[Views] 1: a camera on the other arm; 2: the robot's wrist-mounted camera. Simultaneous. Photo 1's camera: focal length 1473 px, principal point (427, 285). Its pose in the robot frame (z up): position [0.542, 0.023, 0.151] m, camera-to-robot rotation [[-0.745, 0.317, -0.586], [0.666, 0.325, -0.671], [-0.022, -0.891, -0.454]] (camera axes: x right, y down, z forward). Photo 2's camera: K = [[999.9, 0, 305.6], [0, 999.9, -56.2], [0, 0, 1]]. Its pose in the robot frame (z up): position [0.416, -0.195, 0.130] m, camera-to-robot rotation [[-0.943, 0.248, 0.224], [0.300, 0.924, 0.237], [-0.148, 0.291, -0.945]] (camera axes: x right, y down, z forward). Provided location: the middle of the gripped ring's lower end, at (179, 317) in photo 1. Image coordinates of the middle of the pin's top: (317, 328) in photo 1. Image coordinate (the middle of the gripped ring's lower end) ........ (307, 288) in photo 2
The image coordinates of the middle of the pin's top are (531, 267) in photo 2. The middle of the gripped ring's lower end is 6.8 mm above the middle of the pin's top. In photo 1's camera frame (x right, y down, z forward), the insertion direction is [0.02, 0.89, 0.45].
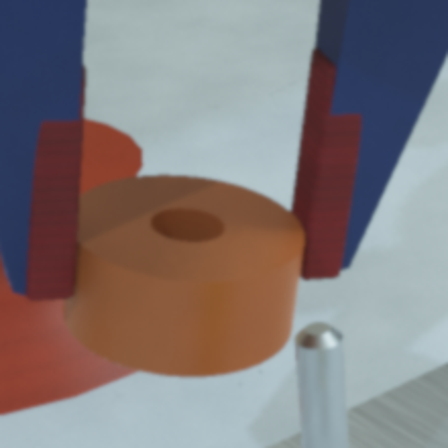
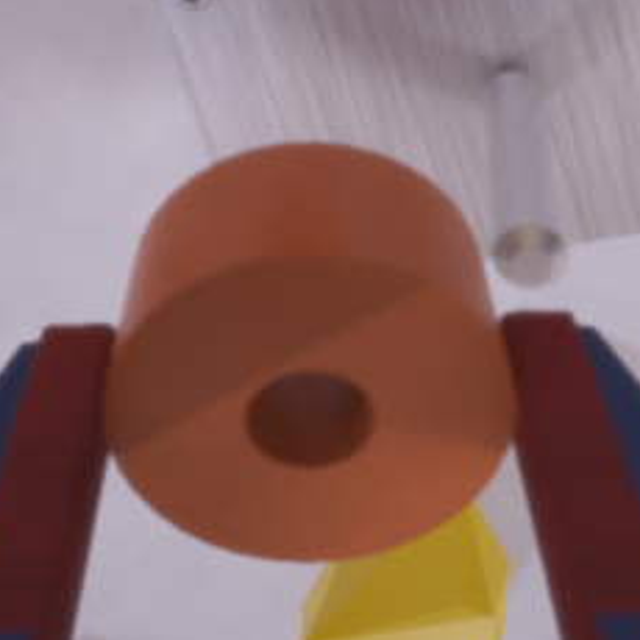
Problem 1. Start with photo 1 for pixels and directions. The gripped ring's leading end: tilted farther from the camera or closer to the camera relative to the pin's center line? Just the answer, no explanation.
Farther
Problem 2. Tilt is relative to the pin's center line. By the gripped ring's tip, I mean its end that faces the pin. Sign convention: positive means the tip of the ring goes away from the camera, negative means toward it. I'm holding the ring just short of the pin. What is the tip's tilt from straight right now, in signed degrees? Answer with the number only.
3
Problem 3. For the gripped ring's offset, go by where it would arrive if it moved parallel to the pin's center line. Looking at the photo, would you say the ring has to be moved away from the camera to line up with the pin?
Yes
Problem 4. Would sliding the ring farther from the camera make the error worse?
No
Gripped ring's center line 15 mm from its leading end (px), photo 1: (187, 224)
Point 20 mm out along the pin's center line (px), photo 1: (310, 207)
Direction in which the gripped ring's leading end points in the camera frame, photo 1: [-0.16, 0.87, 0.46]
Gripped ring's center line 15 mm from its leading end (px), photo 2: (310, 420)
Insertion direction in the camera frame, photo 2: [0.15, -0.29, 0.95]
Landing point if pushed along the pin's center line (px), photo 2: (317, 246)
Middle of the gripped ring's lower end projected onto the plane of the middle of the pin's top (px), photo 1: (183, 358)
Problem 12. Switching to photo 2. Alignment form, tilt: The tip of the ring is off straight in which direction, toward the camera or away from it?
The tip is off straight by 5° toward the camera.
